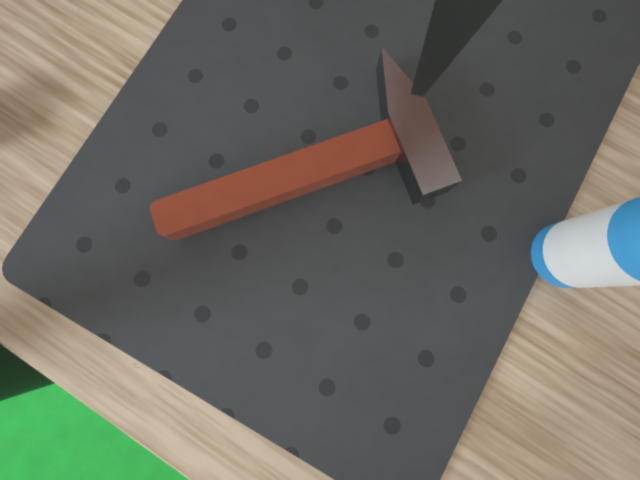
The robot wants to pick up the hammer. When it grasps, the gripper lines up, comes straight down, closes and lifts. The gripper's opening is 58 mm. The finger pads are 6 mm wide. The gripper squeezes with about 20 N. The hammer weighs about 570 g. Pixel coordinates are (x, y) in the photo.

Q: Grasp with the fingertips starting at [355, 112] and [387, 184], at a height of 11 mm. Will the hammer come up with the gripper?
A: Yes.

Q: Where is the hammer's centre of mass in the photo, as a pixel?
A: [399, 141]
